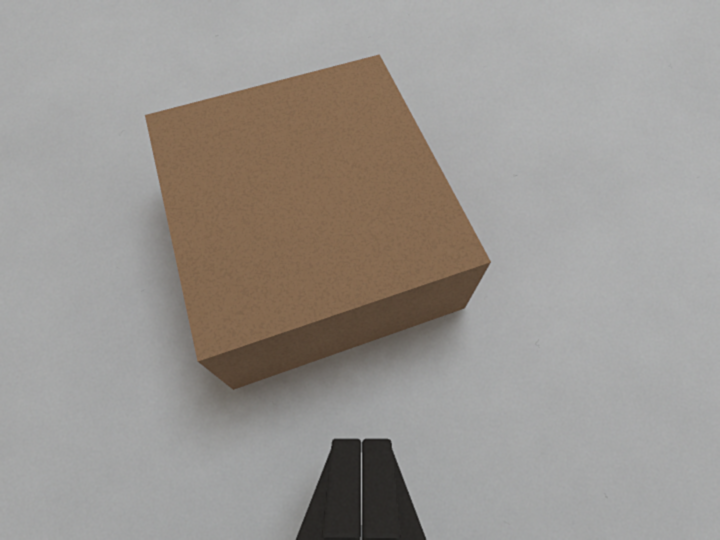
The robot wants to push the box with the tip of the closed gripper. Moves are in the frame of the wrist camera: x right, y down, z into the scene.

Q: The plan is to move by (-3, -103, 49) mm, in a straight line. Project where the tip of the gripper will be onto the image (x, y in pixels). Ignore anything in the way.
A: (352, 115)

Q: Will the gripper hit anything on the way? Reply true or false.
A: true
